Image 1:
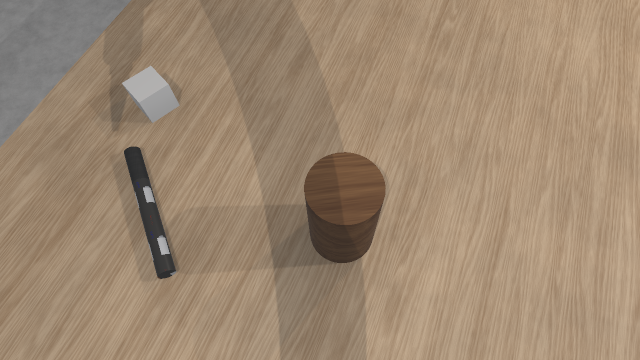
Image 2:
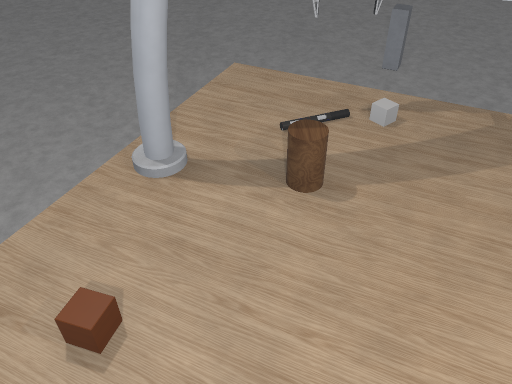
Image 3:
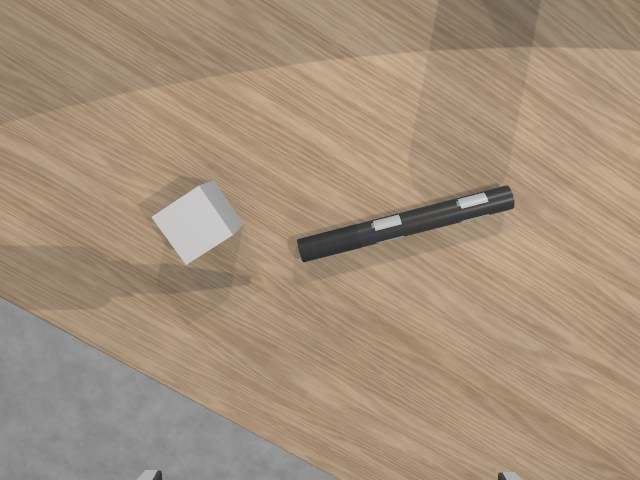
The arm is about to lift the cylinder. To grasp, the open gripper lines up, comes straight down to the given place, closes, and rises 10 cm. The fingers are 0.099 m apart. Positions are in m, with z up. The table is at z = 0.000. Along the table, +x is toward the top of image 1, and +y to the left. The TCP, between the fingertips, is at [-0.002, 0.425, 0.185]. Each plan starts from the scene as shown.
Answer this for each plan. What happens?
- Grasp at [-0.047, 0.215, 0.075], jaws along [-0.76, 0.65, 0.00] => It slips out as the fingers close.
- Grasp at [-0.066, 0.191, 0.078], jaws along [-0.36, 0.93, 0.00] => It's held firmly, and lifts cleanly.
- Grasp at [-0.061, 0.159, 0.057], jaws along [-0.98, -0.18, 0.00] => It slips out as the fingers close.
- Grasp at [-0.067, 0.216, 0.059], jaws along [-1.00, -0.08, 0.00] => It slips out as the fingers close.
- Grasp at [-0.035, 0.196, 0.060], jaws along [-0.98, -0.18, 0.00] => A finger hits the cylinder on the way in.
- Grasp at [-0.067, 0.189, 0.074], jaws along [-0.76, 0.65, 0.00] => It's held firmly, and lifts cleanly.
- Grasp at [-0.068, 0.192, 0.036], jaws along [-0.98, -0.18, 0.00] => It's held firmly, and lifts cleanly.
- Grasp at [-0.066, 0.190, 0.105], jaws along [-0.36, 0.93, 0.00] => The fingers miss it, and close on air.
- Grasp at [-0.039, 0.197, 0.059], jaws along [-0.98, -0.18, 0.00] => A finger hits the cylinder on the way in.
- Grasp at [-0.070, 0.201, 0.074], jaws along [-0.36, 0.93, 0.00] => It's held firmly, and lifts cleanly.
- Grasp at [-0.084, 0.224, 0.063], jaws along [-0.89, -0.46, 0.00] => The fingers miss it, and close on air.
